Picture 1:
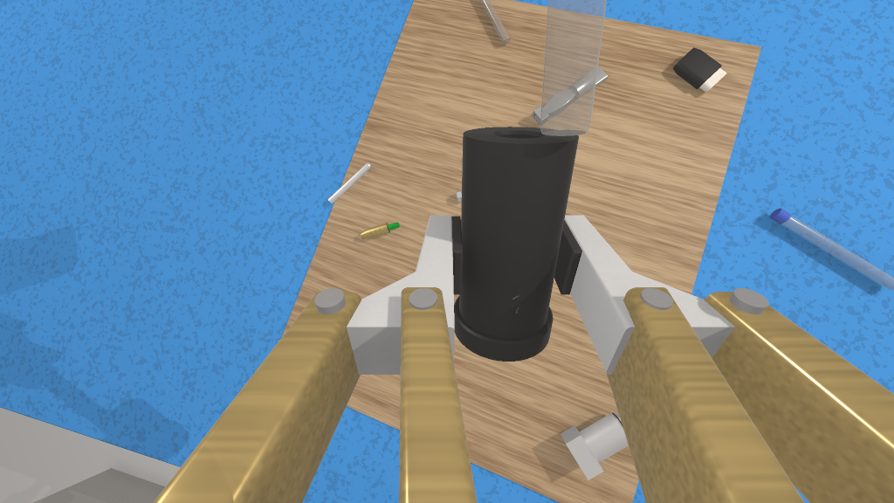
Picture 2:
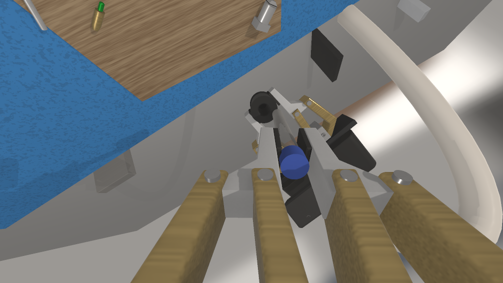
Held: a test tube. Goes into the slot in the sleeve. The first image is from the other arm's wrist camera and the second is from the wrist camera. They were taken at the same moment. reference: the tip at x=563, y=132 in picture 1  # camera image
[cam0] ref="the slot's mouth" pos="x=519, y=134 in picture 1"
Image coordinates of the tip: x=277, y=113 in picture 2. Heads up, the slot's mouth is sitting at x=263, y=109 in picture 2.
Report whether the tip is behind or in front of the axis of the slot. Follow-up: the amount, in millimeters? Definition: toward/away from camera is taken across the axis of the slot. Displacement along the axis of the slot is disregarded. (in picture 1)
in front, 8.2 mm
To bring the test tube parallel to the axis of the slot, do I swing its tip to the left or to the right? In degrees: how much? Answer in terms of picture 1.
left, 3.4°
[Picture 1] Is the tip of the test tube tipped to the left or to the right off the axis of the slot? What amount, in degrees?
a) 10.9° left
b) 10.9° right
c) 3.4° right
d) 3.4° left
c
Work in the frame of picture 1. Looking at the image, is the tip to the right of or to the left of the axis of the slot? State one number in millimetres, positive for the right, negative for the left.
+8.2
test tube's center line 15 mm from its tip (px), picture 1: x=573, y=31
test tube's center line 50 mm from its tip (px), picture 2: x=282, y=130
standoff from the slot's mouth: 1.6 mm
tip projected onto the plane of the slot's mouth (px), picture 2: x=276, y=113
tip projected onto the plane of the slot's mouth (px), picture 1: x=562, y=142
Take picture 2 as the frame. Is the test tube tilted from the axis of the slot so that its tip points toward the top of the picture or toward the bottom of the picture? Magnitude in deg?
up, 1.9°
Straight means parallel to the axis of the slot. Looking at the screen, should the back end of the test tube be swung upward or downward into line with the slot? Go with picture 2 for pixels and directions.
upward
